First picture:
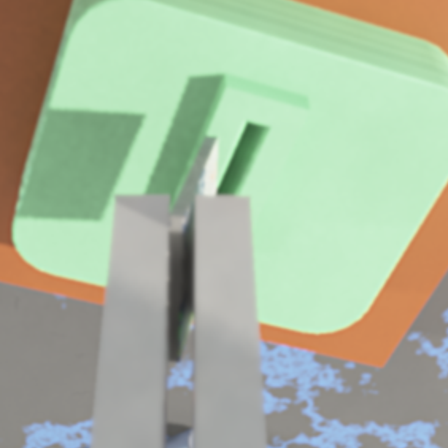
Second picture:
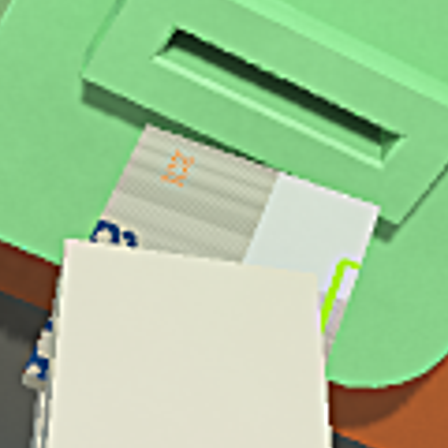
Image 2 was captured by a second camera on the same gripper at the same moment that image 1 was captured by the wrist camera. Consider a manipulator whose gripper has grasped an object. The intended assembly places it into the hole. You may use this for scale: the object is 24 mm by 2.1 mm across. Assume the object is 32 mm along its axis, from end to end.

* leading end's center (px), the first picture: (209, 200)
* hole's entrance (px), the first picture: (231, 181)
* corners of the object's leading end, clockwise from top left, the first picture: (206, 135), (218, 136), (212, 262), (200, 261)
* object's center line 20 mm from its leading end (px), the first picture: (189, 253)
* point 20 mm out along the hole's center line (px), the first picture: (236, 256)
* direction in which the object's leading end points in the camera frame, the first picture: [0.17, -0.39, 0.90]
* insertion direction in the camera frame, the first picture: [-0.01, -0.61, 0.79]
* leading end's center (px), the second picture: (261, 171)
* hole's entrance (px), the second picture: (281, 99)
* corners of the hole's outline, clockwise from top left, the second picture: (176, 31), (401, 139), (381, 165), (158, 58)
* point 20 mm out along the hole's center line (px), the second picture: (280, 227)
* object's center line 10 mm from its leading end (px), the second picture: (230, 243)
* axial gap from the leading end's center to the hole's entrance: 6.7 mm
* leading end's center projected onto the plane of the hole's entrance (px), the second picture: (262, 130)
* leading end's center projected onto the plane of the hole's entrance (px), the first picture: (208, 177)
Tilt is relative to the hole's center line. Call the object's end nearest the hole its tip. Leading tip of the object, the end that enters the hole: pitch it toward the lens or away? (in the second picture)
Away
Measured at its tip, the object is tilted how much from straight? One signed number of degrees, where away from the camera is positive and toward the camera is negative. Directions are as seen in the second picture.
-8°
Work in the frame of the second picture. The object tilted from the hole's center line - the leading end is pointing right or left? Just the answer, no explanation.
right
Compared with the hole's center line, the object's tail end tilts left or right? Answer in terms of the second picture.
left
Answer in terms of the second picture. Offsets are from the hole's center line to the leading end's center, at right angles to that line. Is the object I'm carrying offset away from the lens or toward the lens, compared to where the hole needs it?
It's offset away from the lens.
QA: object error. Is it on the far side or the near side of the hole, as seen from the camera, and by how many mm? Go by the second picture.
Far side, 3.8 mm
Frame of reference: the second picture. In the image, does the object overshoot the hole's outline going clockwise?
No.
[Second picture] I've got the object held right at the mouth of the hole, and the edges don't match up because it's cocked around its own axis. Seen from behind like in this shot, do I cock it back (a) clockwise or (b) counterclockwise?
a
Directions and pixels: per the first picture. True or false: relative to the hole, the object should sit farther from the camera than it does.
True
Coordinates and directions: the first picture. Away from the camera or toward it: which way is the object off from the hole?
toward
